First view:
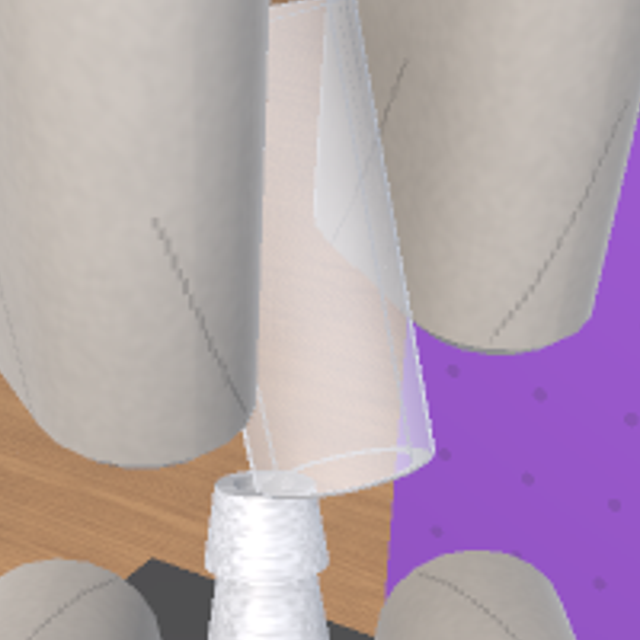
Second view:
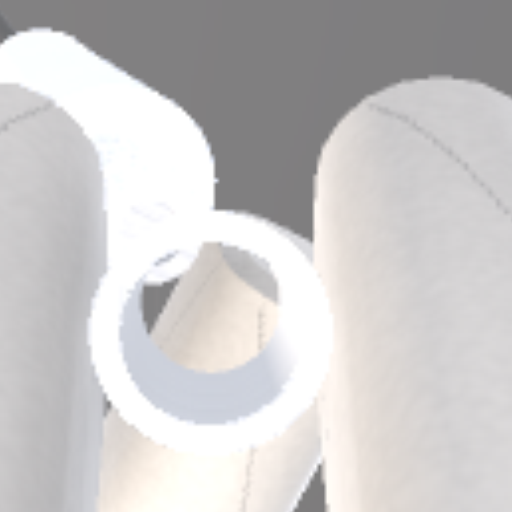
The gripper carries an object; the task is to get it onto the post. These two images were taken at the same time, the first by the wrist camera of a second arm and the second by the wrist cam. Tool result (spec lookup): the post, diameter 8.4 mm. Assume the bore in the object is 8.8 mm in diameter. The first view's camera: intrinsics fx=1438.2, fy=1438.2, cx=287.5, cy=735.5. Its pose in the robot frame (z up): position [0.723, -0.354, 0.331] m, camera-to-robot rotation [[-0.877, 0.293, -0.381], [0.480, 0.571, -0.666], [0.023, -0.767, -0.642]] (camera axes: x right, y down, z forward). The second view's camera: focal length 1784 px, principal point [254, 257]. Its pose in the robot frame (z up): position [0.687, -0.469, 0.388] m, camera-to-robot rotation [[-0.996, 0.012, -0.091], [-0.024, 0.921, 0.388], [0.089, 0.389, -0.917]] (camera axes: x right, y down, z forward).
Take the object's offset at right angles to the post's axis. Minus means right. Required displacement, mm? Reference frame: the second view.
3.6 mm
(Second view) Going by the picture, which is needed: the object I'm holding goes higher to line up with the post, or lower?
higher
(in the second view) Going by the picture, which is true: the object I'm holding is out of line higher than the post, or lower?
lower
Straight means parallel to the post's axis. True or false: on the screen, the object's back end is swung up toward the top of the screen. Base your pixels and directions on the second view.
True
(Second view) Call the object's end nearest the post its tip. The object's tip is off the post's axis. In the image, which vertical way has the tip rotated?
Down
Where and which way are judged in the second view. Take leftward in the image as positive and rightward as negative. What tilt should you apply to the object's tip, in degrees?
9°
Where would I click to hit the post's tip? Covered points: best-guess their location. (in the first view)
[264, 483]
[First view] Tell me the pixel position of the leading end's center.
[345, 472]
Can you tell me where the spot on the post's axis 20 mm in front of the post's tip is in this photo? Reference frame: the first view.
[257, 155]
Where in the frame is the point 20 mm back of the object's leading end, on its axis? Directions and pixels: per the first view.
[278, 141]
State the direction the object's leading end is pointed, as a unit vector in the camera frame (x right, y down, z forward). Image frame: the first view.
[0.21, 0.90, 0.38]
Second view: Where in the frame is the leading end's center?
[210, 302]
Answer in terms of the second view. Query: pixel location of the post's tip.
[151, 232]
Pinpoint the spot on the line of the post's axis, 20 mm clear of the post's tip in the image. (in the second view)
[197, 291]
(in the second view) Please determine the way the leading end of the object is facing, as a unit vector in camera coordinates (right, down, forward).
[-0.02, -0.03, 1.00]
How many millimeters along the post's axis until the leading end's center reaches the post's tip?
1.3 mm
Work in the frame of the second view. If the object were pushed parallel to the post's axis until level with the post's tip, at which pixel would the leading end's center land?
[207, 298]
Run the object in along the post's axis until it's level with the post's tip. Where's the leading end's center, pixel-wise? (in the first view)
[345, 491]
